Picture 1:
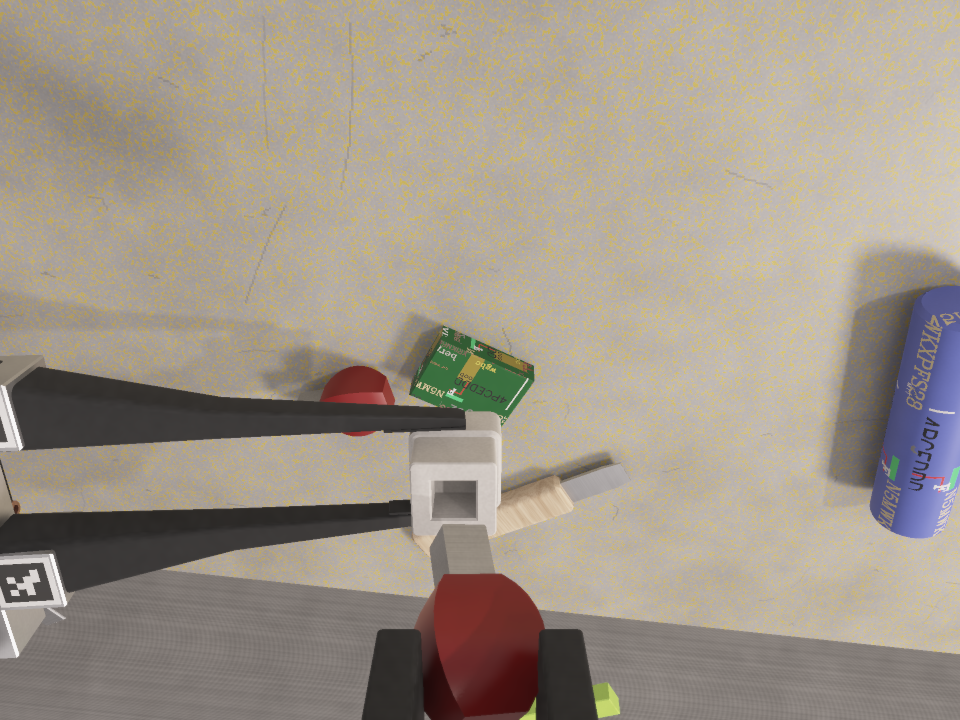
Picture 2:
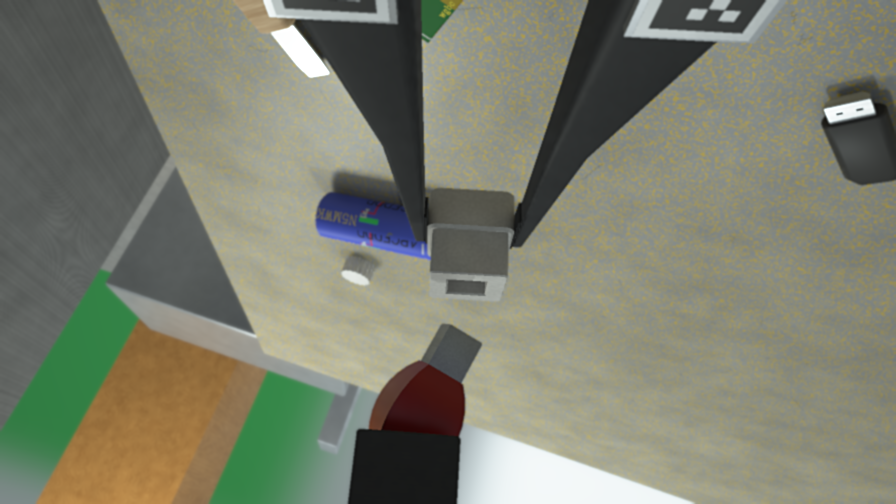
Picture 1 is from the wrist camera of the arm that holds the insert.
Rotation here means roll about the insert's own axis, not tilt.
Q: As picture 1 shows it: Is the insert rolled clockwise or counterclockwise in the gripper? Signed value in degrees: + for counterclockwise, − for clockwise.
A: -19
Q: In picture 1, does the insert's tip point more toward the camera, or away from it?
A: Away
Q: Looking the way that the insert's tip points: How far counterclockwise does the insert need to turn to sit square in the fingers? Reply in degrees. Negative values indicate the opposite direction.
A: 19
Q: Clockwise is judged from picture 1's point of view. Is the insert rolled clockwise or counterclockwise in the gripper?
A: Clockwise
